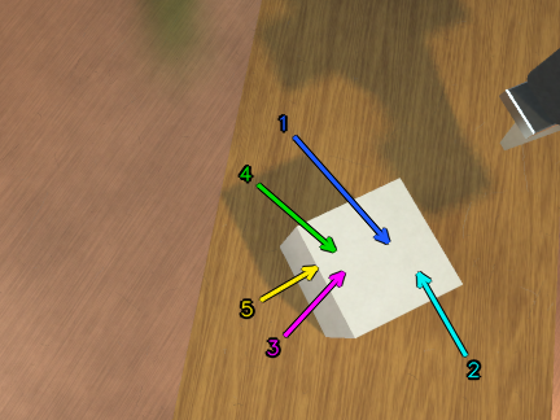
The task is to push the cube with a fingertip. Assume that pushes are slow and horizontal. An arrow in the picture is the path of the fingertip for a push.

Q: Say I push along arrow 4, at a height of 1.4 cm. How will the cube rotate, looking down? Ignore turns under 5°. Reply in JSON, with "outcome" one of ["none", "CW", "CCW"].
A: {"outcome": "none"}
